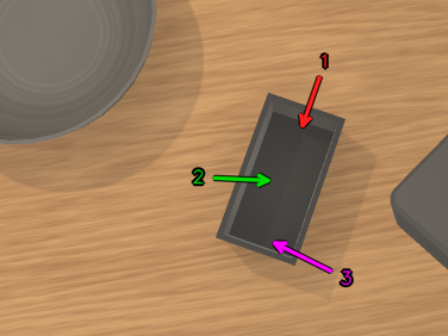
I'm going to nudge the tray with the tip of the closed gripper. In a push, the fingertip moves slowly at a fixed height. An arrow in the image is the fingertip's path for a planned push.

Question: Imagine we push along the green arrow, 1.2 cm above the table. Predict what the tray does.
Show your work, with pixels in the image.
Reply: The push goes from [214, 178] to [268, 180].
In the image, it goes mostly right.
The center of mass is at [281, 181].
The push's line passes through the center of mass.
Pushing right, through the center of mass, slides it with almost no turn.
Answer: It slides along with almost no turn.
